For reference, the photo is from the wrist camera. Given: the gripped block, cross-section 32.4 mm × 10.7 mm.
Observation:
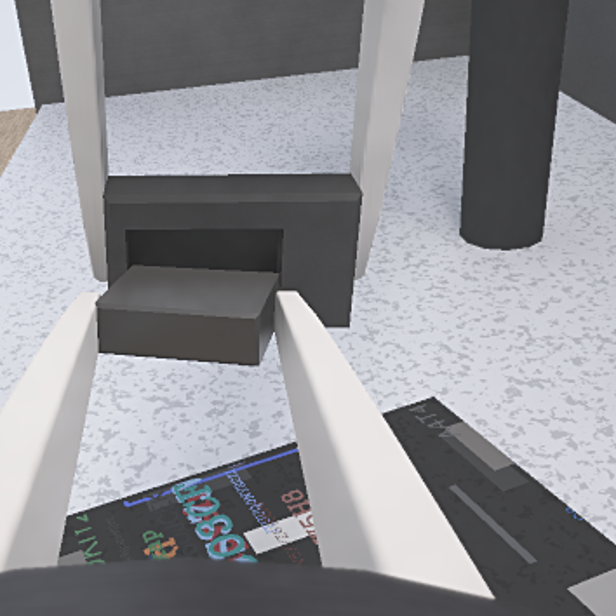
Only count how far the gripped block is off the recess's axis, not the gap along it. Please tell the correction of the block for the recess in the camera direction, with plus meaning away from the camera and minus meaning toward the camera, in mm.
-1.0 mm
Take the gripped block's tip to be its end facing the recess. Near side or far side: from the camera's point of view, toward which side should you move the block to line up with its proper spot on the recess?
Near side
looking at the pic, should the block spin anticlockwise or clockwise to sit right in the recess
clockwise
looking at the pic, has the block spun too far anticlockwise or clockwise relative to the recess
anticlockwise
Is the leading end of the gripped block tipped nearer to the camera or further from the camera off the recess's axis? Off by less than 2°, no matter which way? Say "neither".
further
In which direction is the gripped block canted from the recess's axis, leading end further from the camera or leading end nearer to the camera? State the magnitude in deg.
further, 6°
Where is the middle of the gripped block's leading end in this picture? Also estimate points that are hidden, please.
(205, 291)
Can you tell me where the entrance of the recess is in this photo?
(204, 258)
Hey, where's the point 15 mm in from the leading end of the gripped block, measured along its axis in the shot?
(188, 315)
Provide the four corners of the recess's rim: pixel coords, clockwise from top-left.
(125, 229), (283, 228), (280, 286), (127, 288)
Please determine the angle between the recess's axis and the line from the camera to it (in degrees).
23°
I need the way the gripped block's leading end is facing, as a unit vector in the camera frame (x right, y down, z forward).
[0.27, -0.37, 0.89]
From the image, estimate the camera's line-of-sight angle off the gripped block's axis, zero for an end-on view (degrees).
24°
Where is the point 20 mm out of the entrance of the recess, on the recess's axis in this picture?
(206, 295)
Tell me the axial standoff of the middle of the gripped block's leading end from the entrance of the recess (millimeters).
15.8 mm
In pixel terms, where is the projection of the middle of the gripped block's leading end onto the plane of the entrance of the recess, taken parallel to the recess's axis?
(203, 262)
